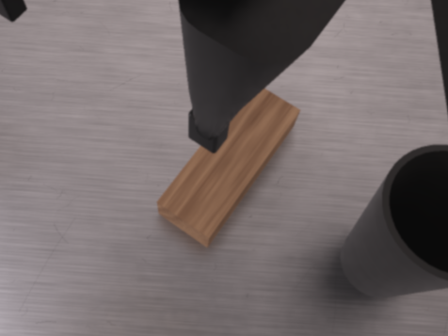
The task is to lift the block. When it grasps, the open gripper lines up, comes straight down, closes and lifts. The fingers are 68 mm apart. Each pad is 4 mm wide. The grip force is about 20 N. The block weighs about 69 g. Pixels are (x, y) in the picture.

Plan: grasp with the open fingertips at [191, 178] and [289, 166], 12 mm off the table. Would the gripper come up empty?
Yes.
